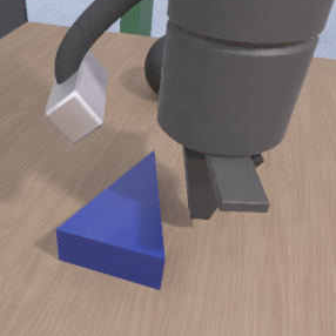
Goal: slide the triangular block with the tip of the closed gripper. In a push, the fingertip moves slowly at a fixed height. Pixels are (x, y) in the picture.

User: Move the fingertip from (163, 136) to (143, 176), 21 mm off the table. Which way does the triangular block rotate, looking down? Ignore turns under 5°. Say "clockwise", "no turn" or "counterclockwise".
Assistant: no turn

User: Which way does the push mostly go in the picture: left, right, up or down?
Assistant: down
